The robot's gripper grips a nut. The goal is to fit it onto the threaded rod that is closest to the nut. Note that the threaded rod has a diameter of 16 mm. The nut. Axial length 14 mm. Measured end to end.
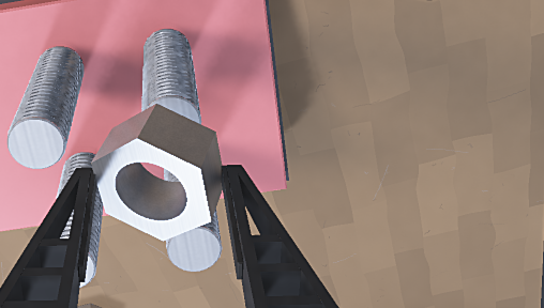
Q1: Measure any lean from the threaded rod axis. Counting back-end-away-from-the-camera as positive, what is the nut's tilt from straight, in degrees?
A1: 11 degrees
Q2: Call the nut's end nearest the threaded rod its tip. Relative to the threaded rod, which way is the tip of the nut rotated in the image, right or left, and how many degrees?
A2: Right, 19 degrees
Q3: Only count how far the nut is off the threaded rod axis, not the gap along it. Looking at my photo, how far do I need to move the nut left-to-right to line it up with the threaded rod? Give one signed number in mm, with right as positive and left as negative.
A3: +1.0 mm
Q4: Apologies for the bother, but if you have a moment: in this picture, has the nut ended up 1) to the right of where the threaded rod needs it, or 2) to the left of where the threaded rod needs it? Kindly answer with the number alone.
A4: 2
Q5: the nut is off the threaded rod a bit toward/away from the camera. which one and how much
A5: toward, 0.8 mm
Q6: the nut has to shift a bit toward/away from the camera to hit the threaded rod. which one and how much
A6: away, 0.8 mm
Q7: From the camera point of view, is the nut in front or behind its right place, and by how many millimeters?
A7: In front, 0.8 mm
